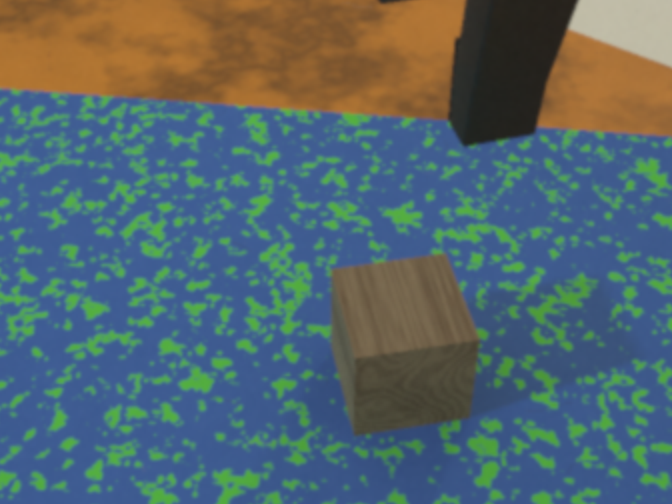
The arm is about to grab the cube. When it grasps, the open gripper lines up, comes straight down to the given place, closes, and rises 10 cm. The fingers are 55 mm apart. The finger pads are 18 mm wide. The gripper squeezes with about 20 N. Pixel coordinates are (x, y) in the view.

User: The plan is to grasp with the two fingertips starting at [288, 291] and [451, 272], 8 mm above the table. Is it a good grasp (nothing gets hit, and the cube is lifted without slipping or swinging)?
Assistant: No.
